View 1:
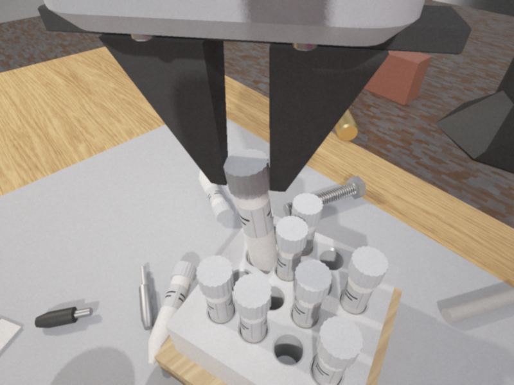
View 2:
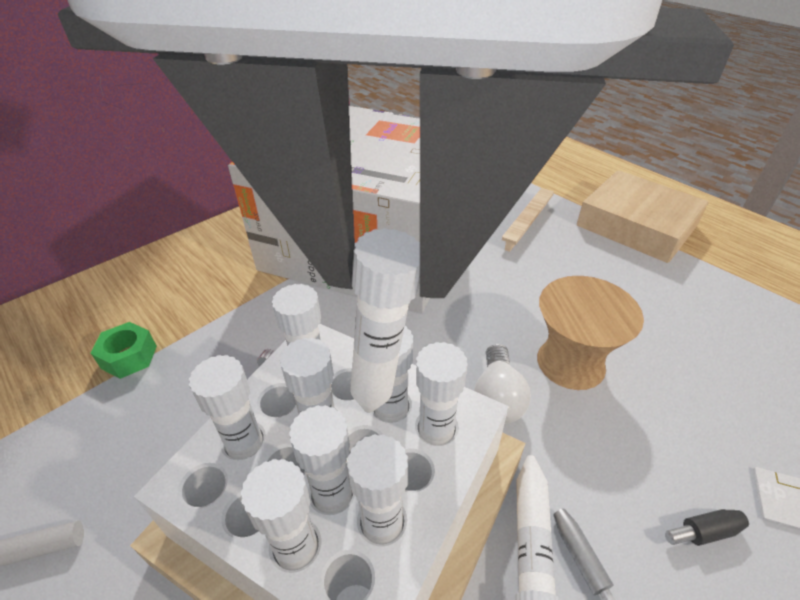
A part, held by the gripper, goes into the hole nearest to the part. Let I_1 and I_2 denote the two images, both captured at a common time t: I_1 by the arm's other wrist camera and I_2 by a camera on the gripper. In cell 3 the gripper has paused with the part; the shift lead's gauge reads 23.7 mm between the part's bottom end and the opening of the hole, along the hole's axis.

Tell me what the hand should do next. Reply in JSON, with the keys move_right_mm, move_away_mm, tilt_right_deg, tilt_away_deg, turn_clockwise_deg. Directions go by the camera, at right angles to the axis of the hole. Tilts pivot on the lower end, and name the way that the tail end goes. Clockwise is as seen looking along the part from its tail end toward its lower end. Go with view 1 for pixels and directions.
{"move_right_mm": 3.1, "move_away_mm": -0.6, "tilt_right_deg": 7, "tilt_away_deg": -2, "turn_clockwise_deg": 0}
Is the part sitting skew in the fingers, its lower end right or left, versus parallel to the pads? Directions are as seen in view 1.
Right
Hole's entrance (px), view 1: [271, 296]
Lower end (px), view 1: [266, 271]
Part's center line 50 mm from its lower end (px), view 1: [252, 197]
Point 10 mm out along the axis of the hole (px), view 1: [272, 287]
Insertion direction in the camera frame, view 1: [0.01, 0.73, 0.69]
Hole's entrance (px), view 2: [363, 444]
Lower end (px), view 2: [368, 408]
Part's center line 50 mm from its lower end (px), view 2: [382, 302]
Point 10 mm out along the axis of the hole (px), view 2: [361, 429]
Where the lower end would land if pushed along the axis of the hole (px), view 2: [372, 446]
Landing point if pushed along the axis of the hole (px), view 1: [266, 295]
